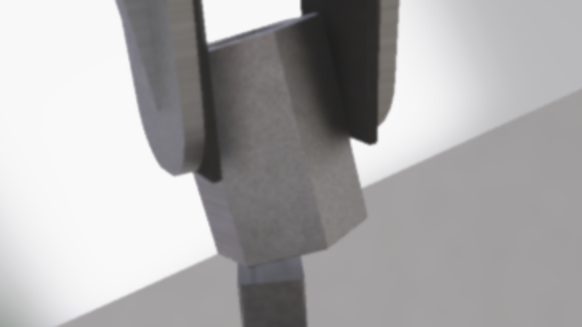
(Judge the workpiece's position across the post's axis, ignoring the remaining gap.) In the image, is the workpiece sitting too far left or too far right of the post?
Right

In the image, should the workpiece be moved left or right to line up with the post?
Left

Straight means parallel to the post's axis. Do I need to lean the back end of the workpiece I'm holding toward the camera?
Yes.

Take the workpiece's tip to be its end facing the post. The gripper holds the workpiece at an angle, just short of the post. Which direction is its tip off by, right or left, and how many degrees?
Right, 11 degrees
